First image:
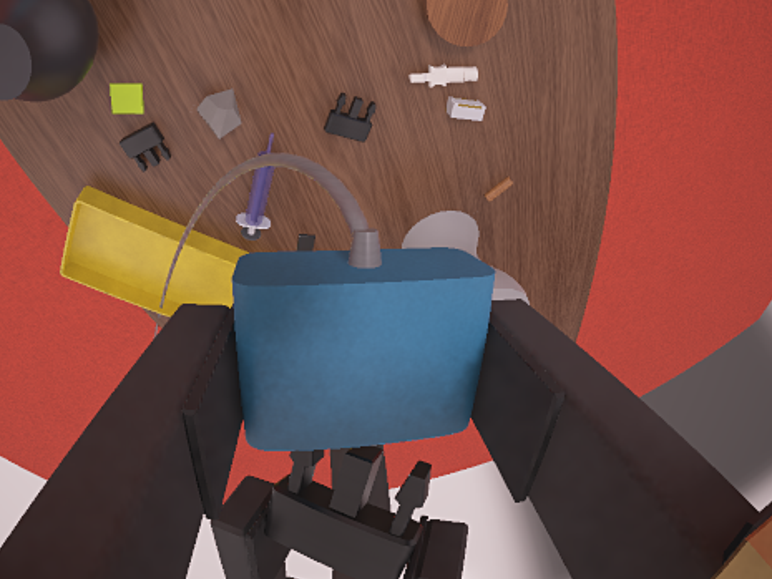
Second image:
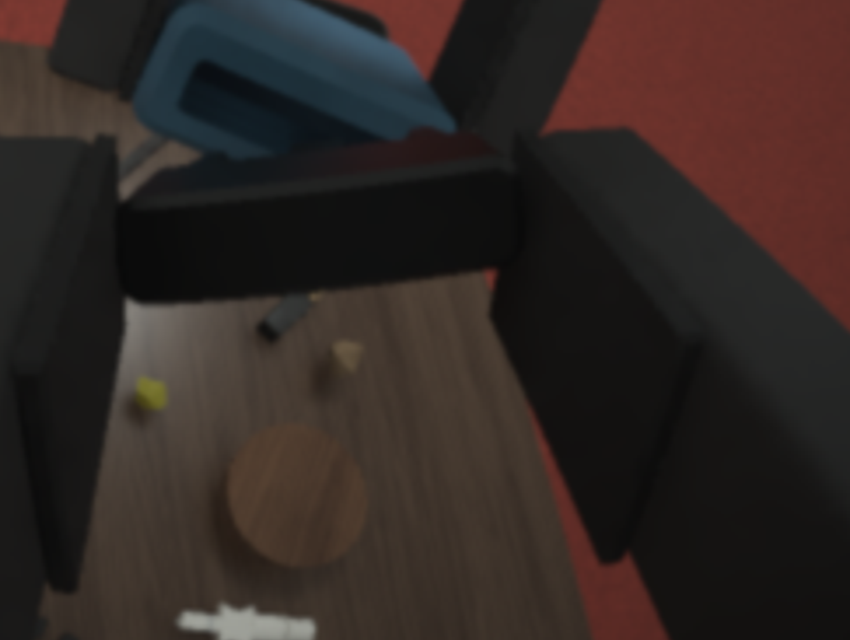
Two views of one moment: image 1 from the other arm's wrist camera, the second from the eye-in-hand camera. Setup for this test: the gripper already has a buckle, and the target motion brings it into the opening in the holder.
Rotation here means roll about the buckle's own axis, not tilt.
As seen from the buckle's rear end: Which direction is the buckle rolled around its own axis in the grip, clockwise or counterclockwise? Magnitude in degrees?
7° counterclockwise
